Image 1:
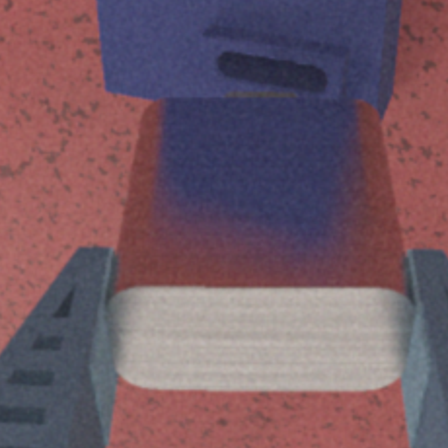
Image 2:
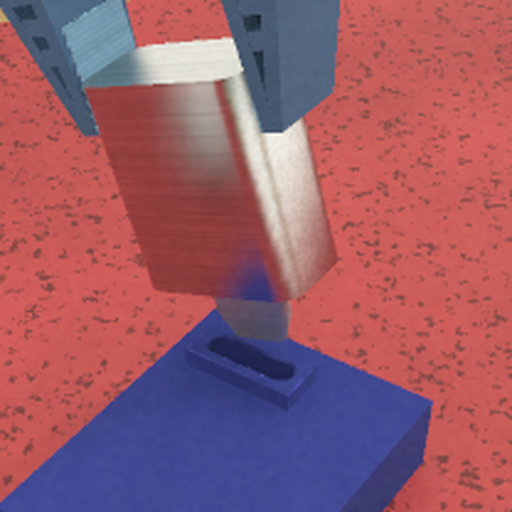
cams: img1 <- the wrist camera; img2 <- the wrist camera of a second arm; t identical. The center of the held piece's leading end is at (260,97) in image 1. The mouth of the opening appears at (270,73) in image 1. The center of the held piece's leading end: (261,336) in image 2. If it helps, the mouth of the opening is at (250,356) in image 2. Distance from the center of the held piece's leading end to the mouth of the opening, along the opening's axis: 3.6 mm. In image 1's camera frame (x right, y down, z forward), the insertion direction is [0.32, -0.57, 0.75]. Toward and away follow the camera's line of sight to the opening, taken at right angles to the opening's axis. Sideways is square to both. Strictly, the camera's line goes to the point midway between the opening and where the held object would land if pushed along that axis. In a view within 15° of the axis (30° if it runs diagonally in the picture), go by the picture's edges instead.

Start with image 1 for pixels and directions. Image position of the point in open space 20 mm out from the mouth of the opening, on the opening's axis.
(231,135)
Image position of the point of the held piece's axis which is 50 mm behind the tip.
(260,307)
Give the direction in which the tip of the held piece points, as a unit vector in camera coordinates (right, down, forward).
[0.01, -0.61, 0.79]
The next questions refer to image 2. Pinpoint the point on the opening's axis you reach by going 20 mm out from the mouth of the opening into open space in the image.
(250,276)
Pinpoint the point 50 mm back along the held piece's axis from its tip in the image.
(190,95)
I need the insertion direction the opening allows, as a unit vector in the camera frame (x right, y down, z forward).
[0.03, 0.65, 0.76]
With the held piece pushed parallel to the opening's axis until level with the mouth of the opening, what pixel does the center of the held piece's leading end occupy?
(261,349)
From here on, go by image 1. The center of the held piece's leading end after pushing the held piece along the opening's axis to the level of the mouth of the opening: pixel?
(267,87)
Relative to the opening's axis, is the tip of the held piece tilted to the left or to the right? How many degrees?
left, 16.5 degrees
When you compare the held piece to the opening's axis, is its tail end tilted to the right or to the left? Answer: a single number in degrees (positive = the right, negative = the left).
+16.5
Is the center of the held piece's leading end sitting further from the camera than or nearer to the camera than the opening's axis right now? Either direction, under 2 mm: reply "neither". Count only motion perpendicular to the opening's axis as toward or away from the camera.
further
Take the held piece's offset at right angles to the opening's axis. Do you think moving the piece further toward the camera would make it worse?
No
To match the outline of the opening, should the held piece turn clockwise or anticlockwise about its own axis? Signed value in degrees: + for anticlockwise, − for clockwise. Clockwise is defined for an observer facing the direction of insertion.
0.0
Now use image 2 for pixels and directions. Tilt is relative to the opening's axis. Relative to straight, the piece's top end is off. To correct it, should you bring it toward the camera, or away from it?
toward
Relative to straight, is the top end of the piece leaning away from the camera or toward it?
It leans 10.6 degrees away from the camera.
